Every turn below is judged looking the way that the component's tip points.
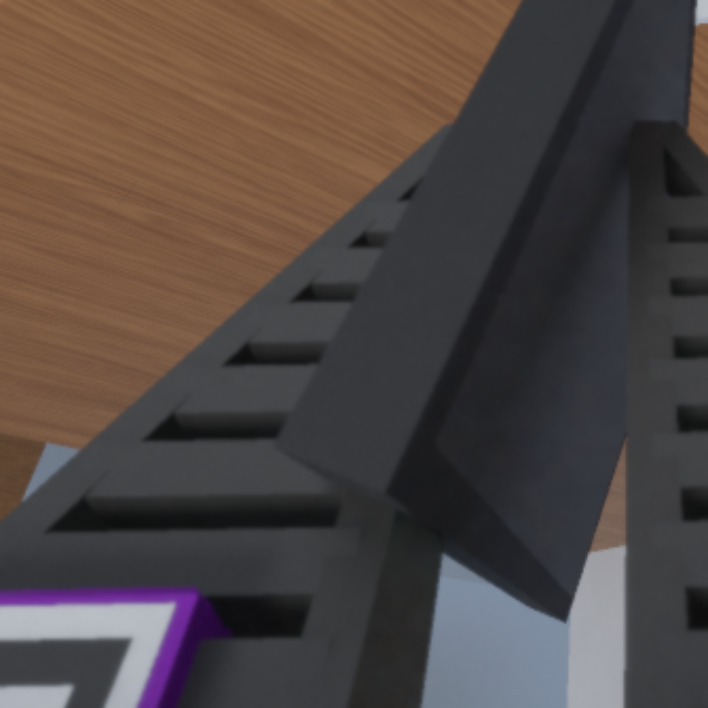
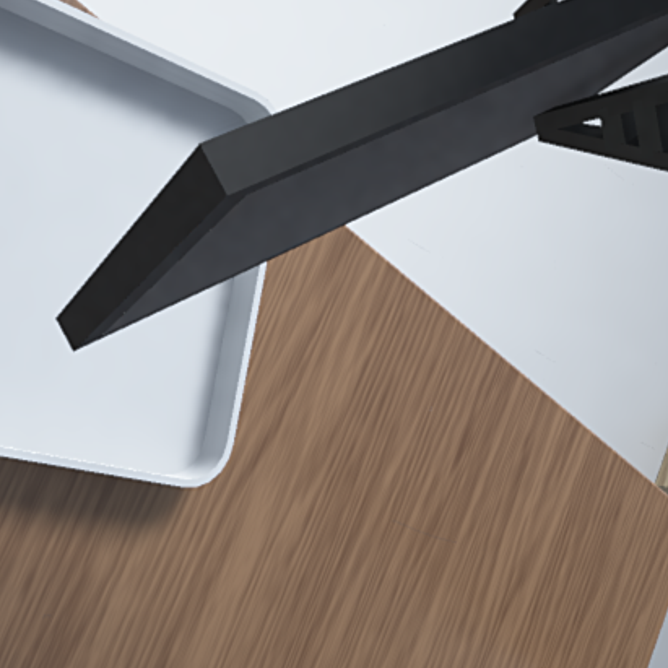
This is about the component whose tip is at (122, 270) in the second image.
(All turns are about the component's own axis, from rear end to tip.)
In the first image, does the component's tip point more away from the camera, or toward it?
Away
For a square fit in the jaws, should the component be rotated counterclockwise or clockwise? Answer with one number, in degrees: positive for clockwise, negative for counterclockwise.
-20
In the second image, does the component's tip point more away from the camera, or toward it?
Toward
